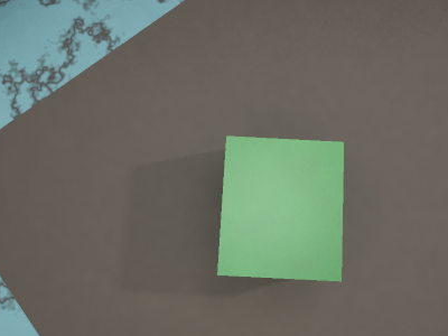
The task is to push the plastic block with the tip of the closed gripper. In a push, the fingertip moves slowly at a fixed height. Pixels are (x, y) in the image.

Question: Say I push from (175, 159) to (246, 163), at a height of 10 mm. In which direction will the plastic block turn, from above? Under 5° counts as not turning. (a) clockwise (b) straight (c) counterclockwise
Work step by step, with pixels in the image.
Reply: In the image, it goes mostly right.
The center of mass is at (279, 207).
The push's line passes above the center of mass.
Pushing right, above the center of mass, turns it clockwise.
Answer: a
